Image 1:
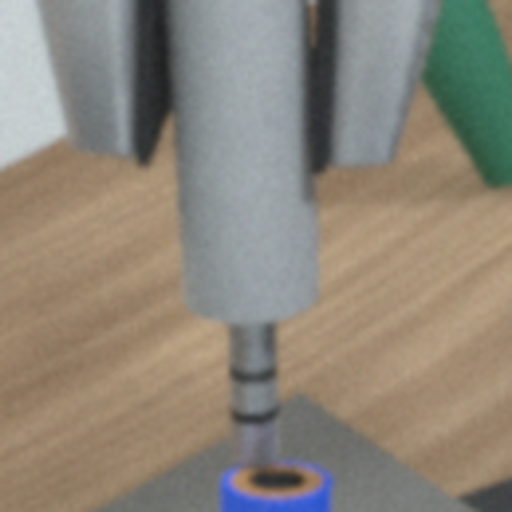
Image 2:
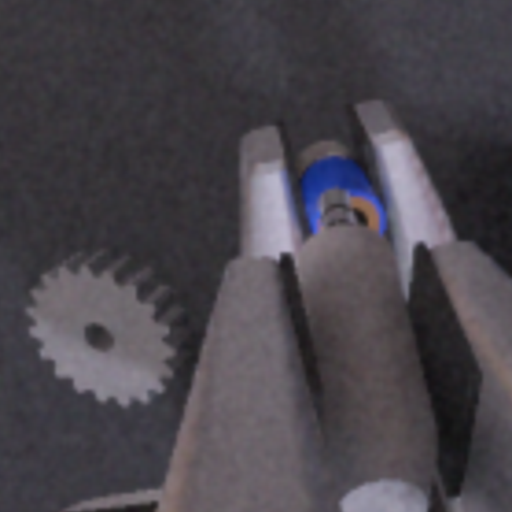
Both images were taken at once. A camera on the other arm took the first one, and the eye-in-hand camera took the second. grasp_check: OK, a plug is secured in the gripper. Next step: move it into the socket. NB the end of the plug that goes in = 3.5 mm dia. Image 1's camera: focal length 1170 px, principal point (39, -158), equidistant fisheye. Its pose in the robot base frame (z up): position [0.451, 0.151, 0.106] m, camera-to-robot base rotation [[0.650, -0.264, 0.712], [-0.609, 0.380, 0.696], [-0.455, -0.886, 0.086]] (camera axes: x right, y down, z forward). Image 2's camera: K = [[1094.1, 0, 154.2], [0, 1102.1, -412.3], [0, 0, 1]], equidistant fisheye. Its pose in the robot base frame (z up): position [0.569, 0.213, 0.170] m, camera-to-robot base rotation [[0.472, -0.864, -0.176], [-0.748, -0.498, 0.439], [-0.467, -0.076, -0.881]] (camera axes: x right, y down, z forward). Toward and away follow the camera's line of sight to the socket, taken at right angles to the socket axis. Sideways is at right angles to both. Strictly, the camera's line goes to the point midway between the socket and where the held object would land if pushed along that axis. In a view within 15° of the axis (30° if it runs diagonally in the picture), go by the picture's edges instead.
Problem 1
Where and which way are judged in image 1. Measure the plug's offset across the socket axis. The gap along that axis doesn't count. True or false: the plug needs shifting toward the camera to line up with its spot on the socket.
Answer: True
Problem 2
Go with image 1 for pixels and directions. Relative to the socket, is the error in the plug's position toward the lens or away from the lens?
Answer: Away from the lens
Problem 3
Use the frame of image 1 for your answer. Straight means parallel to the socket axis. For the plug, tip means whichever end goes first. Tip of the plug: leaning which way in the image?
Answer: Right
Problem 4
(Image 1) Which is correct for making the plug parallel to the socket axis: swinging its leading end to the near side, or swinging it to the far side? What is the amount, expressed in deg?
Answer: 11° to the near side
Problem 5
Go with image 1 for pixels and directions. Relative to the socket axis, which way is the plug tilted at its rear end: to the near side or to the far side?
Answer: Near side
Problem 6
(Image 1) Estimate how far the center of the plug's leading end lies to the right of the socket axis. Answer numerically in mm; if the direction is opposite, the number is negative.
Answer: -2
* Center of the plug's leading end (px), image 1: (255, 460)
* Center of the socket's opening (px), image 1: (276, 480)
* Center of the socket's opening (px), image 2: (349, 224)
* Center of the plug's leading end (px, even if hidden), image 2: (334, 199)
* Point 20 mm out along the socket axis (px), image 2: (377, 289)
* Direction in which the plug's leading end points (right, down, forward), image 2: [0.08, 0.06, 0.99]
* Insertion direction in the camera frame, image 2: [0.04, 0.25, 0.97]
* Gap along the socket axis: 0 mm
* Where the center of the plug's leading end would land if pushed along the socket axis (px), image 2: (334, 198)
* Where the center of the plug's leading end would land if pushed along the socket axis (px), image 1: (255, 464)
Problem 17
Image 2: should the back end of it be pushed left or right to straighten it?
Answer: right
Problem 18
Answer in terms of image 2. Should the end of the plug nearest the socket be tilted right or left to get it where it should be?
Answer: left
